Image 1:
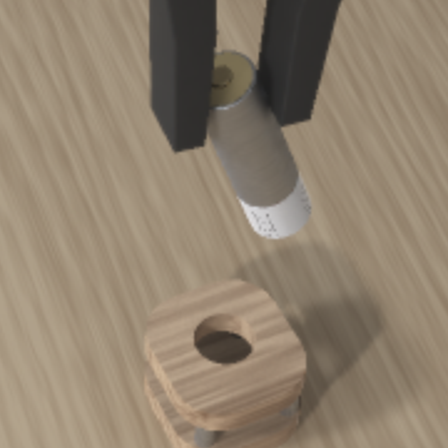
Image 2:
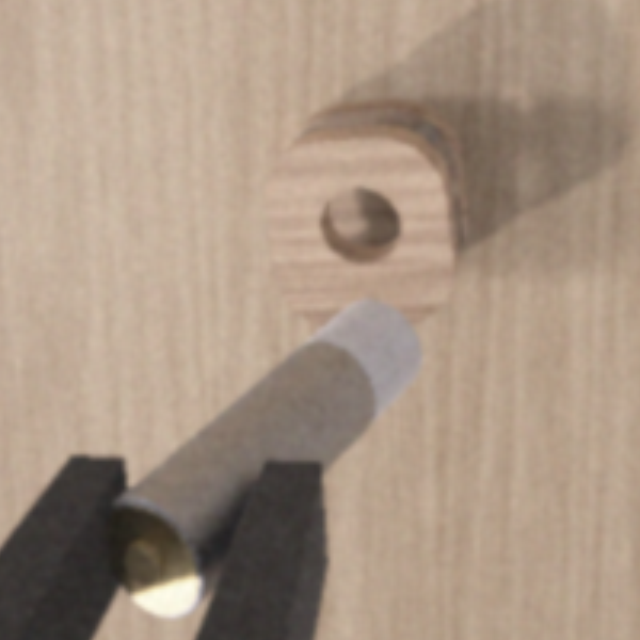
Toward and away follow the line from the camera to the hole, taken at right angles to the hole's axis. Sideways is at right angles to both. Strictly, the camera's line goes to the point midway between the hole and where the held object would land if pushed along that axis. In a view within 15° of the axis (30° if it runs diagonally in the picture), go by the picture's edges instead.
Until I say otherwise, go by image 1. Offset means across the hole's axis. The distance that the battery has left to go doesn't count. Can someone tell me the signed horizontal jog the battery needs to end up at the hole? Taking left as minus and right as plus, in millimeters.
-9.8 mm
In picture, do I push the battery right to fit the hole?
No
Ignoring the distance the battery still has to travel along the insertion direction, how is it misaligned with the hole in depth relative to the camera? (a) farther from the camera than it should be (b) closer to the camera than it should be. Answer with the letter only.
a
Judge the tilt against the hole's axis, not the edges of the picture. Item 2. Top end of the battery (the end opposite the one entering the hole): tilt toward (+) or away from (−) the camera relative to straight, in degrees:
9°
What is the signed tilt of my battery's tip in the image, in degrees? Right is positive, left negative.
17°
